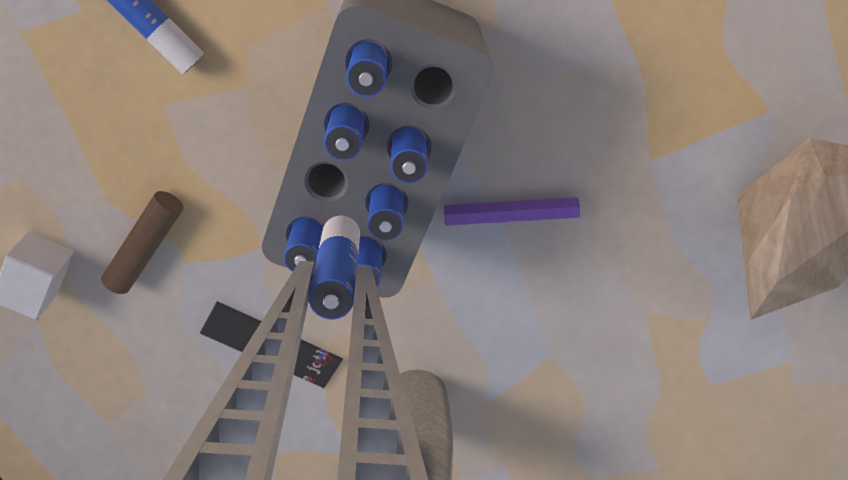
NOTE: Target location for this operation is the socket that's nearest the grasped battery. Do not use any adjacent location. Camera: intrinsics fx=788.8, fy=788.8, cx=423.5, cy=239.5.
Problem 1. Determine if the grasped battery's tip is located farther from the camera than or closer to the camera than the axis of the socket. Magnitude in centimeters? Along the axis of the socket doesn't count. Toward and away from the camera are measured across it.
0.36 cm farther
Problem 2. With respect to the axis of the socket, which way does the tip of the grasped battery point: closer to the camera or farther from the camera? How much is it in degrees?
7° farther
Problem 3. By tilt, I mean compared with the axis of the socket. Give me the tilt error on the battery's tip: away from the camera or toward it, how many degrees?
Away from the camera, 7°
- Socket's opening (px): [326, 182]
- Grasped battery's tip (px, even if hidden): [341, 232]
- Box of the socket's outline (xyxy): [307, 164, 344, 198]
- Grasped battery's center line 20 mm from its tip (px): [337, 260]
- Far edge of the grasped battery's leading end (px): [338, 248]
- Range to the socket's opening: 24.4 cm
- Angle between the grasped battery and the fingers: 0°
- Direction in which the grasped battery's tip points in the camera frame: [-0.04, -0.36, 0.93]
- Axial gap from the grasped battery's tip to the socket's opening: 2.39 cm
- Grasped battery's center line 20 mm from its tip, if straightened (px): [335, 267]
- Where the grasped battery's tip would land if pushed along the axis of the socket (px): [347, 197]
